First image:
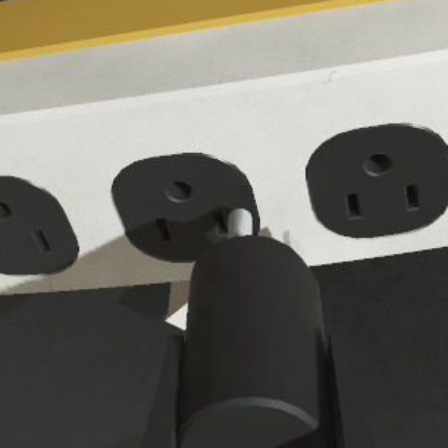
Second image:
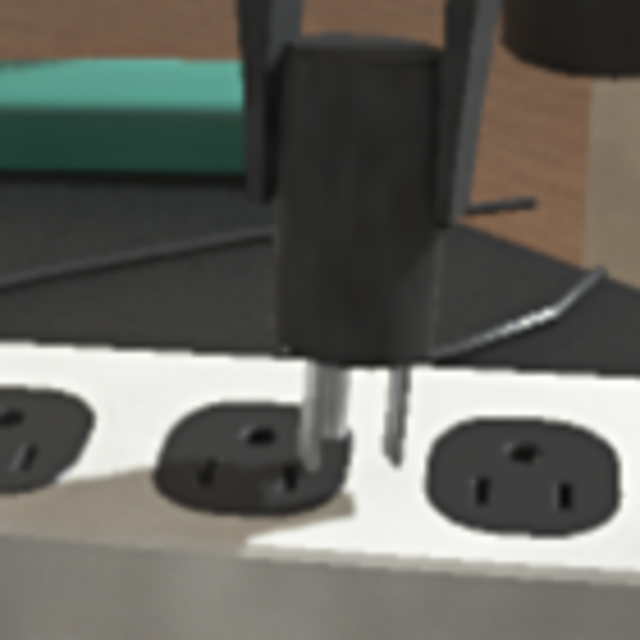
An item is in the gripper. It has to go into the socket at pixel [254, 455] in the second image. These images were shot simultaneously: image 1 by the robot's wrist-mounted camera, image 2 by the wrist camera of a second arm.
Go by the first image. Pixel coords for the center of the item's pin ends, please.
(254, 236)
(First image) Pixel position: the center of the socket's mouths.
(186, 211)
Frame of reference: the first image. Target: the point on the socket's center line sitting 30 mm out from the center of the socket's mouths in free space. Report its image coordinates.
(175, 322)
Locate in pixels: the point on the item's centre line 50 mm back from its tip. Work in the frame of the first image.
(256, 411)
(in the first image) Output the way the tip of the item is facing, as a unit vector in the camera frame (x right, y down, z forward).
[0.01, -0.36, 0.93]
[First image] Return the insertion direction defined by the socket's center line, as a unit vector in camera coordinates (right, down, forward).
[0.02, -0.53, 0.84]
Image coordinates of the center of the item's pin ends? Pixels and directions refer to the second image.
(341, 449)
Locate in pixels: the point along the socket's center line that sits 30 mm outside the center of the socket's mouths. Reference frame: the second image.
(249, 282)
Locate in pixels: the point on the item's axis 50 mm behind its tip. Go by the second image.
(365, 117)
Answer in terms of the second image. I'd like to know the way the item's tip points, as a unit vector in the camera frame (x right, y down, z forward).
[0.00, 0.95, 0.32]
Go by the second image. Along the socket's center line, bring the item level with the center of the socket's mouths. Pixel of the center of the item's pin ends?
(341, 479)
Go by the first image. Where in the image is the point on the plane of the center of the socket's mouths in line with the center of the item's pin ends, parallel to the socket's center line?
(254, 218)
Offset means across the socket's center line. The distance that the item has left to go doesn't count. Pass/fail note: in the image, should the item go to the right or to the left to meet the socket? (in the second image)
To the left
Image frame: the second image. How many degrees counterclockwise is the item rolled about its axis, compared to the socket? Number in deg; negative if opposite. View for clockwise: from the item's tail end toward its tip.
20
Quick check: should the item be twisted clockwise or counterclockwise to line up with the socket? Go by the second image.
clockwise
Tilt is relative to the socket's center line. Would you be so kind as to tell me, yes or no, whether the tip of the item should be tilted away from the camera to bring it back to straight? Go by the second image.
Yes
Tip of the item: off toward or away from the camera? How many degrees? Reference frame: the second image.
Toward, 10°
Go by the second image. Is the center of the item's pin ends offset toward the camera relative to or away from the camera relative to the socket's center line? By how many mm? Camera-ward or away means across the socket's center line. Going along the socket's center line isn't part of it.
Toward, 6.6 mm
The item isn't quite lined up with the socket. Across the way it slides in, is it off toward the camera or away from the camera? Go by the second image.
toward
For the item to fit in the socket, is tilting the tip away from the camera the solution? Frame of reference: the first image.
No
